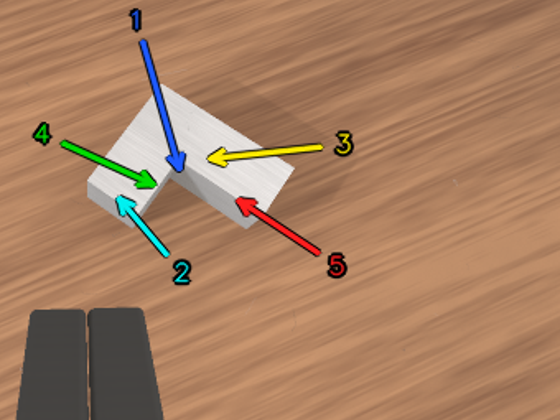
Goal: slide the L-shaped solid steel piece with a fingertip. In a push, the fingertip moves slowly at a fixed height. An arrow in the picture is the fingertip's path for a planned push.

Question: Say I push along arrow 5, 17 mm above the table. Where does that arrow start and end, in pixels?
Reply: From (317, 252) to (239, 200)

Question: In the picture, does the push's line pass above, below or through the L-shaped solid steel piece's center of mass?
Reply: Through it

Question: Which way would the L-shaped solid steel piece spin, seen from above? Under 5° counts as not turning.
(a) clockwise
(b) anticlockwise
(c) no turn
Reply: c
